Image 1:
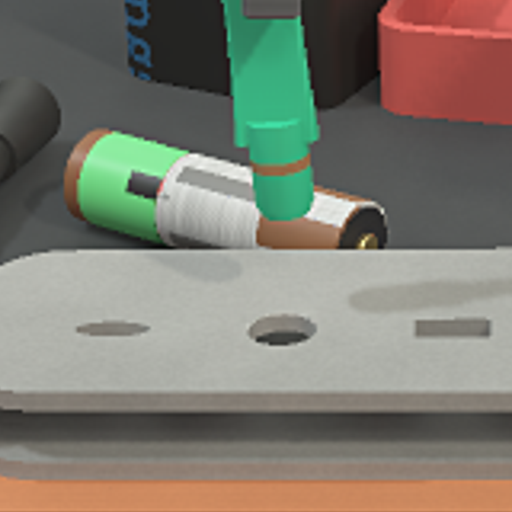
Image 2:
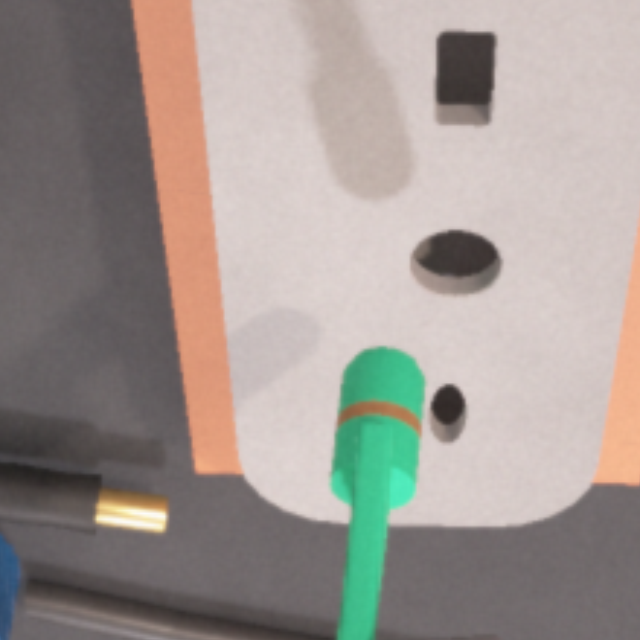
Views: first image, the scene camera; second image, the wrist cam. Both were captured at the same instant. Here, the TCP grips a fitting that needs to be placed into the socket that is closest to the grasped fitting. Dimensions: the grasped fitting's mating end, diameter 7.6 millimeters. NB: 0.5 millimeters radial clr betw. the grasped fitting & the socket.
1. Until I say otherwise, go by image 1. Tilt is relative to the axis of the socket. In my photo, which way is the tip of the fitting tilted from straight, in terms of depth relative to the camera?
Toward the camera

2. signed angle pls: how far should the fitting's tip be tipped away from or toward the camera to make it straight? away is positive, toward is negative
+3°

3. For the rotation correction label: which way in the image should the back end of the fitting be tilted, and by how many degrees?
Right, 4°

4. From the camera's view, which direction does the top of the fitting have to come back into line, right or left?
Right

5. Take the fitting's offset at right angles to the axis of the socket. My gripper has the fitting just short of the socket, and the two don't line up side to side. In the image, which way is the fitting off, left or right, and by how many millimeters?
Right, 1.2 mm

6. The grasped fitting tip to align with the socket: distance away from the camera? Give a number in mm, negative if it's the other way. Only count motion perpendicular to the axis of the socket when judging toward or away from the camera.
-6.1

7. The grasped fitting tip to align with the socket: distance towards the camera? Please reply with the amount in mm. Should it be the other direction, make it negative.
+6.1
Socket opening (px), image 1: (282, 328)
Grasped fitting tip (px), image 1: (286, 211)
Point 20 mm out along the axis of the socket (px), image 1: (275, 186)
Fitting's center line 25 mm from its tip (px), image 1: (264, 27)
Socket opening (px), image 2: (455, 265)
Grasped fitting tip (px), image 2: (385, 367)
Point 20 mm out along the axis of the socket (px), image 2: (452, 429)
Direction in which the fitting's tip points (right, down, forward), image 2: [0.09, -0.88, 0.46]
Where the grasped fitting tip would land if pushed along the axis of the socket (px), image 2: (389, 259)
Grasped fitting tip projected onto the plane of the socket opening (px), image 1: (290, 306)
